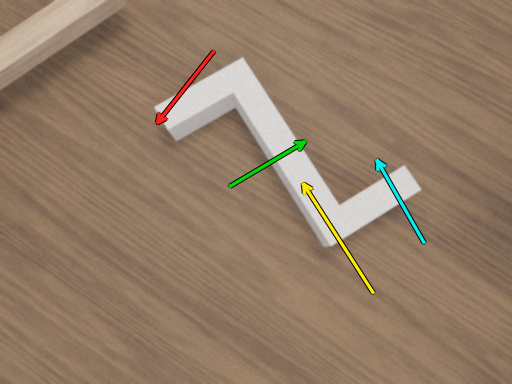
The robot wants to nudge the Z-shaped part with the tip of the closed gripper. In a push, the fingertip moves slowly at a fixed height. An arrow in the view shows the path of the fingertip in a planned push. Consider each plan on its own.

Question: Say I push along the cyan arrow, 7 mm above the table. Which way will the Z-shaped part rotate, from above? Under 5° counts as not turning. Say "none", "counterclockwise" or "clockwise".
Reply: counterclockwise

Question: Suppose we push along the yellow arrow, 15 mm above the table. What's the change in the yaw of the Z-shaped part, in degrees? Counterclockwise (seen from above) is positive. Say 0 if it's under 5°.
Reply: 0
